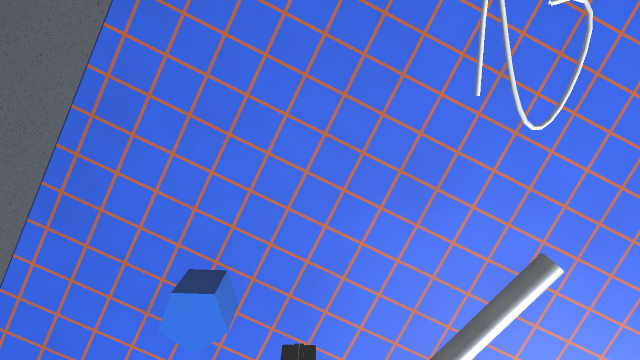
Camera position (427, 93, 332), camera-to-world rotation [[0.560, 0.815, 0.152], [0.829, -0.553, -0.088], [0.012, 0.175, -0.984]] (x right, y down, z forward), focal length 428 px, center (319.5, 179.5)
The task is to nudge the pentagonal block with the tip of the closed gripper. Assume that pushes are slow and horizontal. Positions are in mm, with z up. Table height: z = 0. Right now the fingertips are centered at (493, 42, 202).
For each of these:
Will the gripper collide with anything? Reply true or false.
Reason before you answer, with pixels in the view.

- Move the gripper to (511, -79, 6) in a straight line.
Path of the gripper's tip: (299, 358) to (198, 310)
Height above the table: 202 mm to 6 mm
After 187 mm, a finger hits the pentagonal block at (207, 308).
Answer: true
